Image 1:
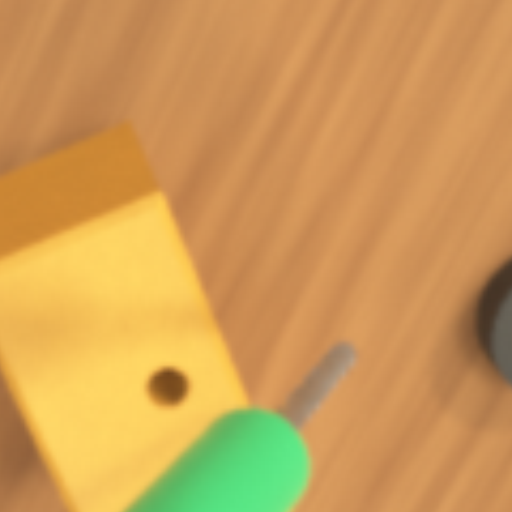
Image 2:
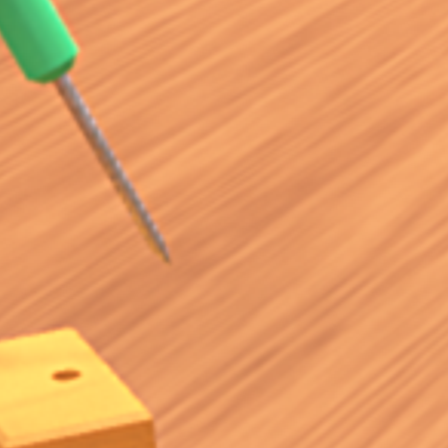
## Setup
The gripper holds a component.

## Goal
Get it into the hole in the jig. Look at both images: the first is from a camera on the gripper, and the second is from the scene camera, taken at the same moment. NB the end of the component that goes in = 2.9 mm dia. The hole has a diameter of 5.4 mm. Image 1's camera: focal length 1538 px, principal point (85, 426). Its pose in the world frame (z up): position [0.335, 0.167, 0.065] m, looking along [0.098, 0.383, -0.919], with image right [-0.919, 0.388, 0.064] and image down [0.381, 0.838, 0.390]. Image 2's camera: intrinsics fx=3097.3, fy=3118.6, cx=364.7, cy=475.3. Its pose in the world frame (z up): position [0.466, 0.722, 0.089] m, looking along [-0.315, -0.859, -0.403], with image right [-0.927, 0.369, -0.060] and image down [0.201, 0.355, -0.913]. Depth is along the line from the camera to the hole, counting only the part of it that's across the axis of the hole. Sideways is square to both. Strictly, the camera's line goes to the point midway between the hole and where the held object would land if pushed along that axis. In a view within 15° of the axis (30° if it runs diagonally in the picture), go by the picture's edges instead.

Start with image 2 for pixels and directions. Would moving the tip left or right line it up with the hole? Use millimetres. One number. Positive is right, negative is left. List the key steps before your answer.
Tip at (170, 266), hole at (66, 375)
Gap along the axis ≈ 15.1 mm
Pushed straight in, it lands at (177, 347)
Its miss has a component of 113.5 px right
Scale that way ≈ 5.77 px/mm
Offset = 113.5 / 5.77 = 19.7 mm
Answer: -19.7
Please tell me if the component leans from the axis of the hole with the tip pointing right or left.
right
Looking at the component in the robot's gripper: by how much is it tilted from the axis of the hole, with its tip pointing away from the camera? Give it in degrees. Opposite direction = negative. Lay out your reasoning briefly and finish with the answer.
If it were straight, the component would be seen about 70° from end-on
It's seen about 78° from end-on
Its rear end leans 78 - 70 = 8° farther from the camera, so its tip points closer to the camera
Answer: -8
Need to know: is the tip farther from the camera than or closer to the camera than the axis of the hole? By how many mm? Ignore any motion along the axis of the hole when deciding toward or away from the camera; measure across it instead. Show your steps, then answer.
Image 2: tip at (170, 266), hole at (66, 375)
Image 1: tip at (351, 344), hole at (168, 387)
Let g be the gap along the axis, d the offset away from image 2's camera, and s the offset to the right in image 2
s ≈ 19.7 mm
In image 2 it looks 16.9 mm out along the axis: 0.93 g + 0.37 d - 0.01 s = 16.9
In image 1 it looks 1.4 mm out along the axis: 0.38 g - 0.91 d + 0.16 s = 1.4
Solving: g = 15.1 mm, d = 8.2 mm
Answer: farther, 8.2 mm
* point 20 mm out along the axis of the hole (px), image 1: (188, 454)
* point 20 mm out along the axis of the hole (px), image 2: (54, 265)
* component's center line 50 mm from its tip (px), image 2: (21, 12)
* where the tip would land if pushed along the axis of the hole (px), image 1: (323, 301)
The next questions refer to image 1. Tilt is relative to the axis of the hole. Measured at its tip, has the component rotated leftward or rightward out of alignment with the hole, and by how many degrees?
Rightward, 21°
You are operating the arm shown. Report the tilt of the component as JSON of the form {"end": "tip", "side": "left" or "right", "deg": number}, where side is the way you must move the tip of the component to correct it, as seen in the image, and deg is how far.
{"end": "tip", "side": "left", "deg": 21}
